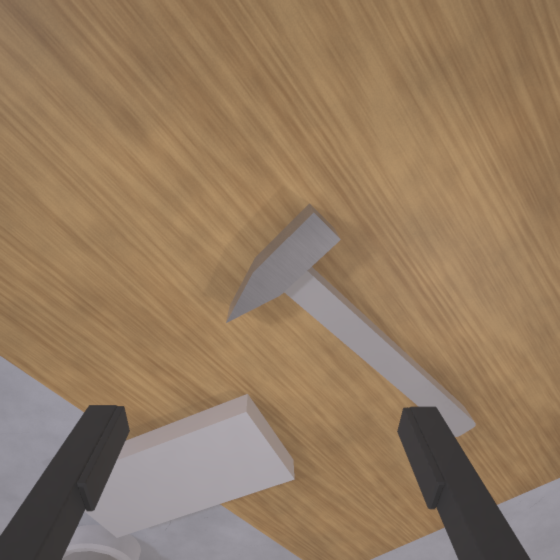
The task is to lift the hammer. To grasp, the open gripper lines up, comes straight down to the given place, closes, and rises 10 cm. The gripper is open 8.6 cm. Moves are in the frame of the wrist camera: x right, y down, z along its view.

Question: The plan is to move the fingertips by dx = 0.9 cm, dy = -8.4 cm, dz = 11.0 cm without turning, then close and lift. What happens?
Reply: It slips out as the fingers close.

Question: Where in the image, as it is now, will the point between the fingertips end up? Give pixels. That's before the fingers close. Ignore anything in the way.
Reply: (286, 217)

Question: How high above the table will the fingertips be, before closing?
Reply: 1.5 cm
